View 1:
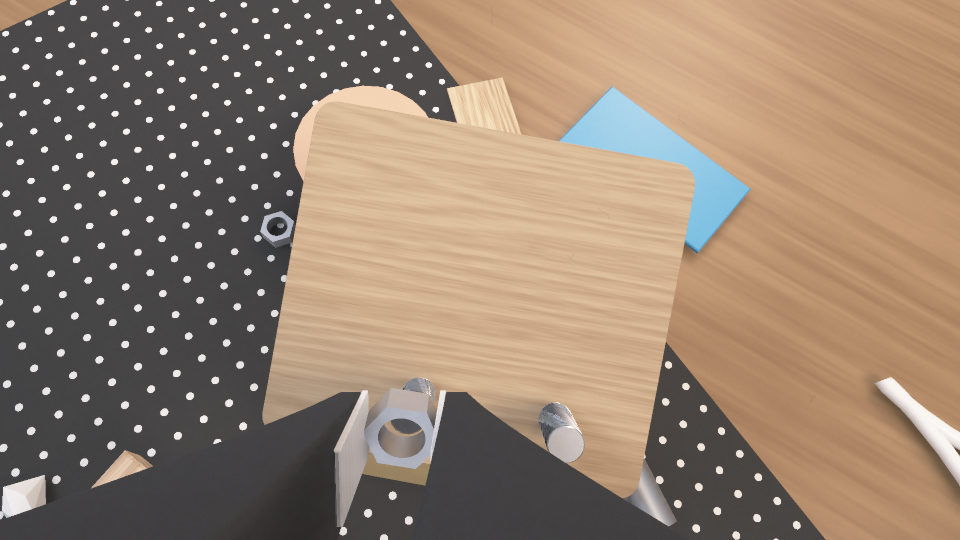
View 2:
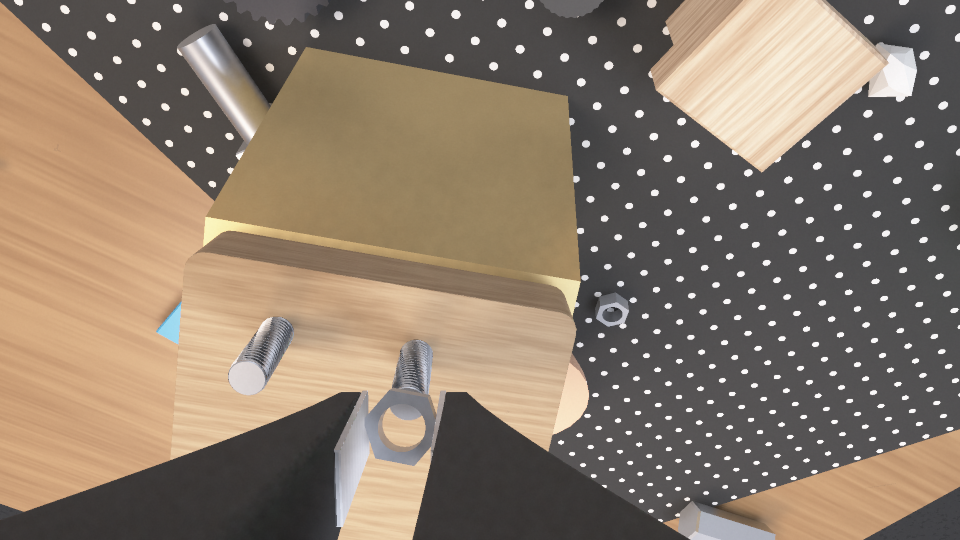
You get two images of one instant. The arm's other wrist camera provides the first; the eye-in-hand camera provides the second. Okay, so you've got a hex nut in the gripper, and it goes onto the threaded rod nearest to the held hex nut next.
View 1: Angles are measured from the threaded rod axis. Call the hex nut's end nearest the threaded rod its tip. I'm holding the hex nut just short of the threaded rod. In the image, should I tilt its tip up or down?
Down

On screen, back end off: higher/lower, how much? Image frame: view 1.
Lower, 22°

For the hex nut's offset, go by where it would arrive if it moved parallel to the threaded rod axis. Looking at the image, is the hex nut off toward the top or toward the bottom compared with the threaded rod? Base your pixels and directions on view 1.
It's off toward the top of the image.

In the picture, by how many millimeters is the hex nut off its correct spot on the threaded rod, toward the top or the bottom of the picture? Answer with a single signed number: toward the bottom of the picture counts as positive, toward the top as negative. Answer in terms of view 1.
-1.0 mm

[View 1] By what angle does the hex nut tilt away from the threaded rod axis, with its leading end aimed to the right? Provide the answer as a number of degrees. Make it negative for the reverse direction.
-1
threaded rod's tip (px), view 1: [408, 415]
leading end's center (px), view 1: [405, 417]
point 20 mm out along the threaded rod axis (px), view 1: [396, 439]
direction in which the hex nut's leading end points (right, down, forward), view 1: [0.00, -0.39, 0.92]
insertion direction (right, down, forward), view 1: [0.01, -0.02, 1.00]
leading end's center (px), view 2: [405, 423]
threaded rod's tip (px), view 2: [407, 404]
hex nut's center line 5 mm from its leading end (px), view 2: [402, 426]
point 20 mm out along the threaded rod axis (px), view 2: [398, 456]
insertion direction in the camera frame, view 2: [-0.01, -0.29, 0.96]
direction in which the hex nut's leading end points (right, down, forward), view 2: [0.00, 0.08, 1.00]
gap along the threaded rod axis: 0.63 cm
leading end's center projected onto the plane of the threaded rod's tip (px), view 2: [407, 408]
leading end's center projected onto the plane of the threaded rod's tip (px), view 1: [408, 411]

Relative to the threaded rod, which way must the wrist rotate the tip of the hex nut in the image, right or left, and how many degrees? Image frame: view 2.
Left, 4 degrees

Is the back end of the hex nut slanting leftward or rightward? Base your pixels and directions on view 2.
It slants leftward.
